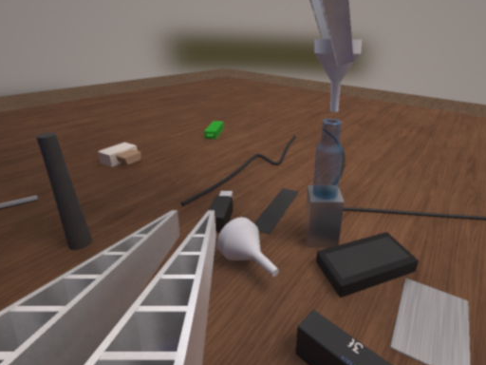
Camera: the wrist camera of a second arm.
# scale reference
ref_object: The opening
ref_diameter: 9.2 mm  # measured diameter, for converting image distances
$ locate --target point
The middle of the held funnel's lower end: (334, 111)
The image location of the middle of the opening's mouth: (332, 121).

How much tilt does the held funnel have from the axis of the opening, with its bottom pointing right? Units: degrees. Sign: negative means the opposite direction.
3
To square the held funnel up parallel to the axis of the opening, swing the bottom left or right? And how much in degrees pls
3° left
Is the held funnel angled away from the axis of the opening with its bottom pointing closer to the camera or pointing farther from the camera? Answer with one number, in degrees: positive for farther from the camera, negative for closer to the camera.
-3
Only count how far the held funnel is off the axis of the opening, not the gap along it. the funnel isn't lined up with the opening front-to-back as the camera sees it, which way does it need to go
forward, toward the camera
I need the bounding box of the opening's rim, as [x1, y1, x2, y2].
[326, 119, 337, 122]
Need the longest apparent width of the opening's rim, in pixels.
11
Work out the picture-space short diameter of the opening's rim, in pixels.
3
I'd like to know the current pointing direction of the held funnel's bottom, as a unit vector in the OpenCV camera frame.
[0.00, 0.93, 0.36]
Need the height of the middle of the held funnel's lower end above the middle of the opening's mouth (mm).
6.1
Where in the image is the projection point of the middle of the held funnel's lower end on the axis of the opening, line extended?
(332, 114)
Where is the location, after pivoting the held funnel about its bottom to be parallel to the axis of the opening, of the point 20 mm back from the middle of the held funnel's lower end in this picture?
(336, 87)
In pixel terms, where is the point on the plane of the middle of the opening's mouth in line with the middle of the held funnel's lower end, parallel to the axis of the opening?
(333, 118)
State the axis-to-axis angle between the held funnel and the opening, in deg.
4
